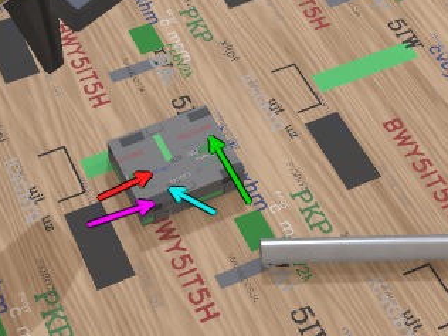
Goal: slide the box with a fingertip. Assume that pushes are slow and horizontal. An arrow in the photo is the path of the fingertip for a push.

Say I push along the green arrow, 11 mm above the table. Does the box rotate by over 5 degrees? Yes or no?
Yes

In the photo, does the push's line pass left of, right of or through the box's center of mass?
Right of it

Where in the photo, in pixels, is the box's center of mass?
(175, 163)

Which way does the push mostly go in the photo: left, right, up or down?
up

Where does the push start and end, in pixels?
From (248, 201) to (211, 138)
